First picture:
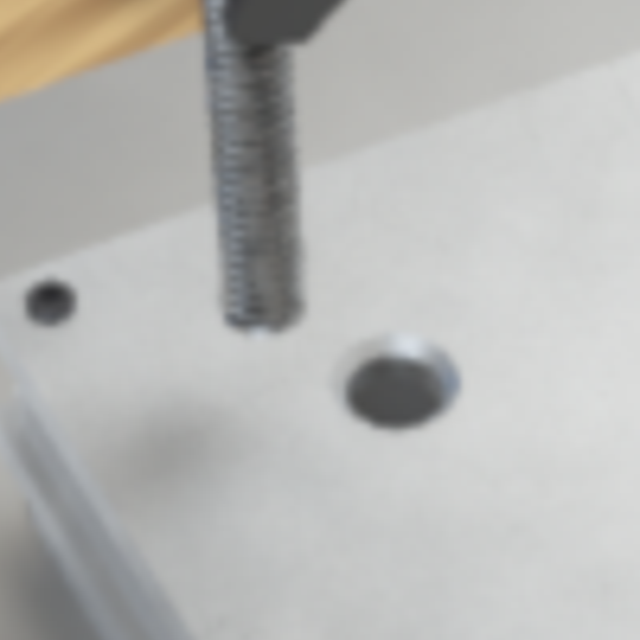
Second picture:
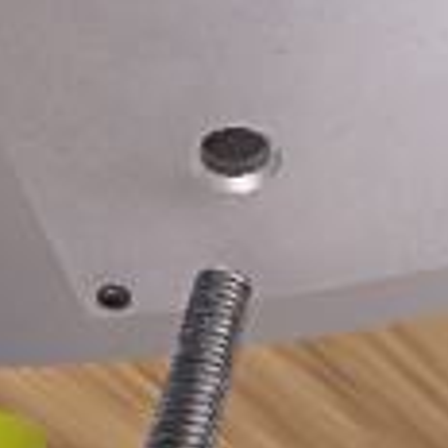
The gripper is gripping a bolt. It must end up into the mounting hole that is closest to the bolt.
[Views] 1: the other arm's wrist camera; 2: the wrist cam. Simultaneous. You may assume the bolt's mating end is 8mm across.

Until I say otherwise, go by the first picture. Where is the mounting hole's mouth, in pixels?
(395, 381)
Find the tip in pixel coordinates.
(264, 314)
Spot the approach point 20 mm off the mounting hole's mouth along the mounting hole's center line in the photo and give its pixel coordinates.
(400, 234)
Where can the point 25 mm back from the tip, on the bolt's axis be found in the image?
(251, 87)
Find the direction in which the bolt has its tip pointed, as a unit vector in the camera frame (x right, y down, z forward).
[0.05, 0.75, 0.66]
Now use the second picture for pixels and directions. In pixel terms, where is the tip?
(224, 283)
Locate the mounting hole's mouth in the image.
(234, 160)
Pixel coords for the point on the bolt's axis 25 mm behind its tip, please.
(182, 436)
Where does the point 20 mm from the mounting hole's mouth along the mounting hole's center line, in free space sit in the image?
(234, 273)
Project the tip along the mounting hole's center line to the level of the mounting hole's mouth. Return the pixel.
(225, 221)
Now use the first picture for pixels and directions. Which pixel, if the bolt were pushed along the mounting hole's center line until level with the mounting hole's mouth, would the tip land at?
(265, 396)
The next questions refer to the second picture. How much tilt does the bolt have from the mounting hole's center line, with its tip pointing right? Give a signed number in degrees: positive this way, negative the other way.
10
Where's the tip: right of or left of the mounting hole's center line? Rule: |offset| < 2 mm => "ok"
ok
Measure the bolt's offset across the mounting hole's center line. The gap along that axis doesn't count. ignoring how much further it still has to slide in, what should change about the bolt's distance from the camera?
make it closer
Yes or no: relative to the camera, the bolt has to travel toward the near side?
Yes
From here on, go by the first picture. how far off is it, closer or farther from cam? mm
closer, 2.1 mm
